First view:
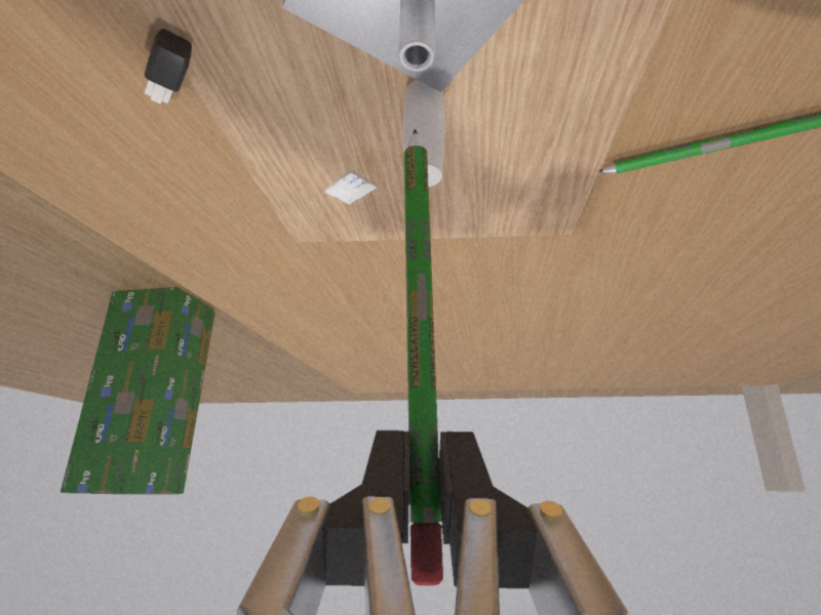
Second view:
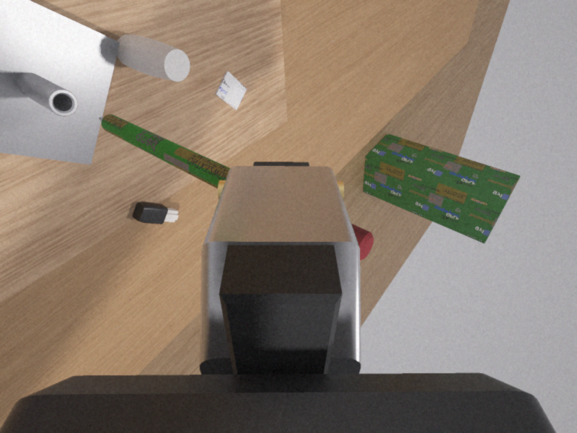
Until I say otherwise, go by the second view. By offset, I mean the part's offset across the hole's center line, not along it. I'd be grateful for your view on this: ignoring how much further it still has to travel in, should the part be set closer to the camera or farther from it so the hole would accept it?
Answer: closer

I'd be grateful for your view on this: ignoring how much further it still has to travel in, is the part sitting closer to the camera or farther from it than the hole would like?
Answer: farther

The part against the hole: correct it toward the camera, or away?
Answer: toward the camera

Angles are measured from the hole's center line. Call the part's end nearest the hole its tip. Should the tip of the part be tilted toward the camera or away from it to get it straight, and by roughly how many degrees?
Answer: Toward the camera, 2°

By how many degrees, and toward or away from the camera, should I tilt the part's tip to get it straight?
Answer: 2 degrees, toward the camera.

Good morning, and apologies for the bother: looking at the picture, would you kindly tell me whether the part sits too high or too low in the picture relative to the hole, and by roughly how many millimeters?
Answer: Too high, by 2.1 mm
